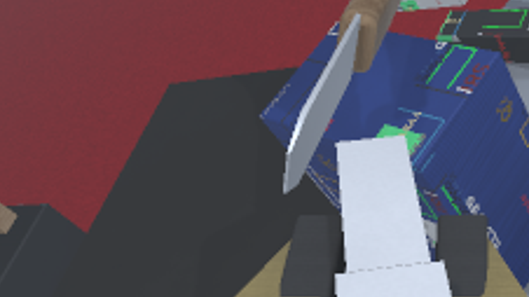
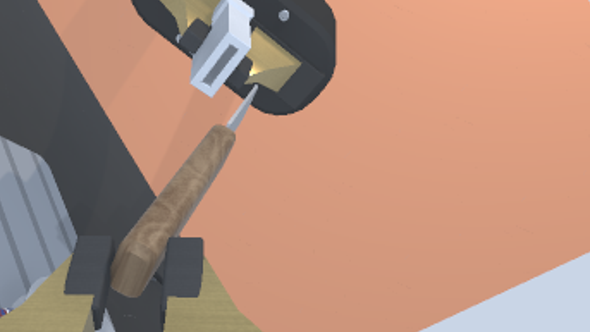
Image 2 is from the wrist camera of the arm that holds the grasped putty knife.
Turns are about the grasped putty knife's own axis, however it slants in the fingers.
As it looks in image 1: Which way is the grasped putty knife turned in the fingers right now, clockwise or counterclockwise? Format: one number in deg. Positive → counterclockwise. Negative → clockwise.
22
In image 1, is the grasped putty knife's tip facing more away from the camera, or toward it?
Toward
